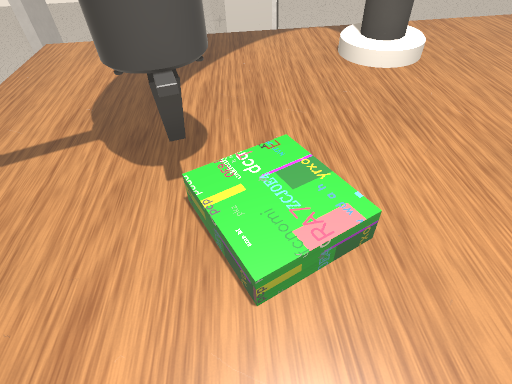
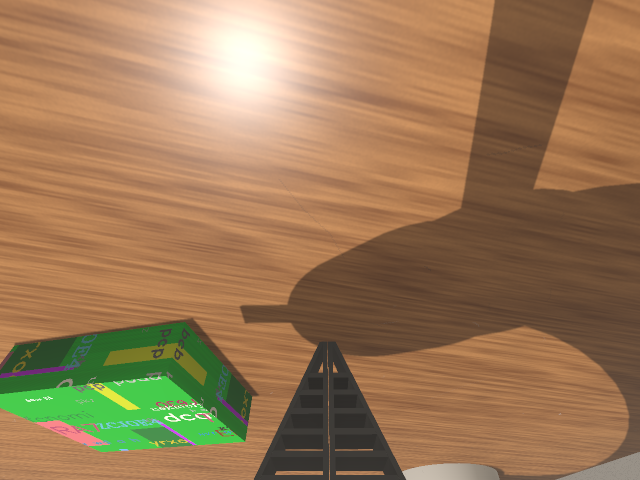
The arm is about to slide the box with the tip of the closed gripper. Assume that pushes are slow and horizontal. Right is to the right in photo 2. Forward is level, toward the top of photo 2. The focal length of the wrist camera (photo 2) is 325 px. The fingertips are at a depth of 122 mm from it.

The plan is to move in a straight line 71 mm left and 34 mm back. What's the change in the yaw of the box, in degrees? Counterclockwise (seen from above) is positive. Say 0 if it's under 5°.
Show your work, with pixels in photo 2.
The push goes from (327, 349) to (168, 388).
In photo 2, it goes mostly left.
The center of mass is at (137, 396).
The push's line passes through the center of mass.
Pushing left, through the center of mass, slides it with almost no turn.
Answer: 0

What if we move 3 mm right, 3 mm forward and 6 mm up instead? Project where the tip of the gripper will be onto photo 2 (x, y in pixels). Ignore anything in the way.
(337, 361)

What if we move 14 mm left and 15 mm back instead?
(292, 368)
